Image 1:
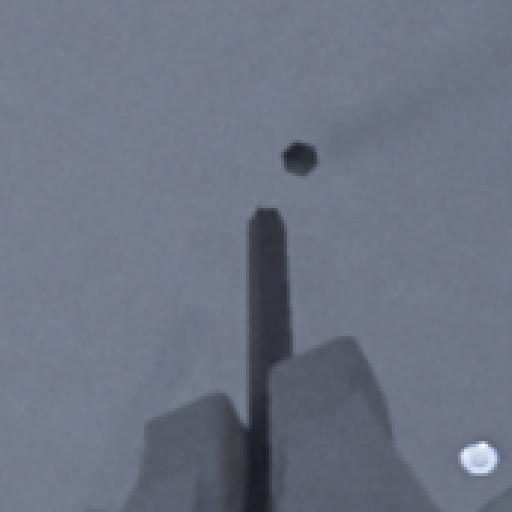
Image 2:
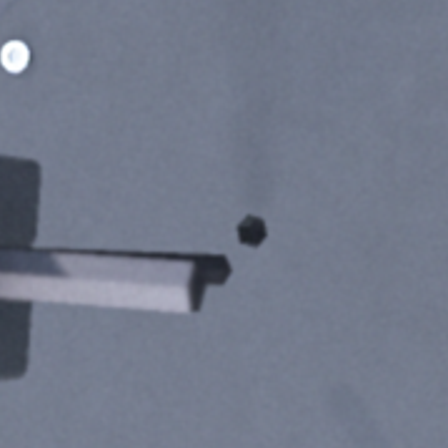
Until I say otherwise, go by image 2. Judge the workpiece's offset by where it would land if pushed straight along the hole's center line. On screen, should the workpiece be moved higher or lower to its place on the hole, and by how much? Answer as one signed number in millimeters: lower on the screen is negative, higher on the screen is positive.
+4.5 mm
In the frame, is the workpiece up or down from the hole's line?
It's down from the line in the frame.
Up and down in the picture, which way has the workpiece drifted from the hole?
Down
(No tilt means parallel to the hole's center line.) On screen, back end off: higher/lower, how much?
Higher, 2°
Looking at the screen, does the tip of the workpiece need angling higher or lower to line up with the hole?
Higher
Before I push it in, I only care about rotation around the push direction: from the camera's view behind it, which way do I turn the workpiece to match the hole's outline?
Clockwise
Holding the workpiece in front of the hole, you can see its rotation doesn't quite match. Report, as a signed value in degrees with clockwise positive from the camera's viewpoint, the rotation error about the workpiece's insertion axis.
-13 degrees
